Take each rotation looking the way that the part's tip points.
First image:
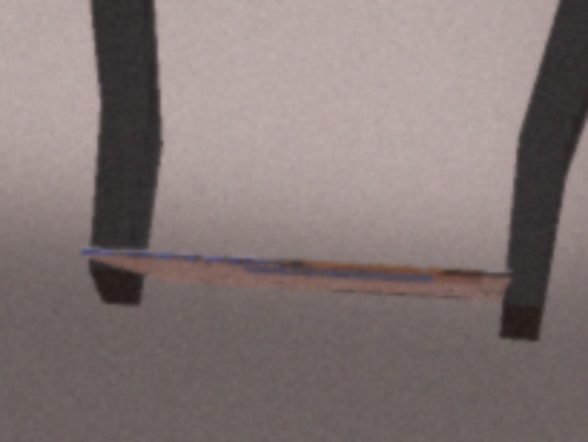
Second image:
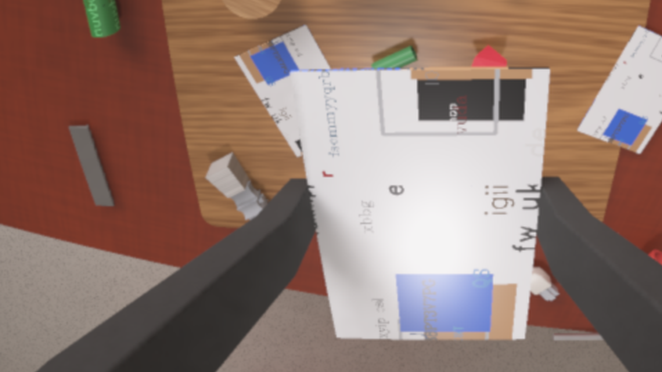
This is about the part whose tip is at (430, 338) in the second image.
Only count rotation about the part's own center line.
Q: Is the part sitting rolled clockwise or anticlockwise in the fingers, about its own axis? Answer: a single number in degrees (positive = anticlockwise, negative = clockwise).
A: -2
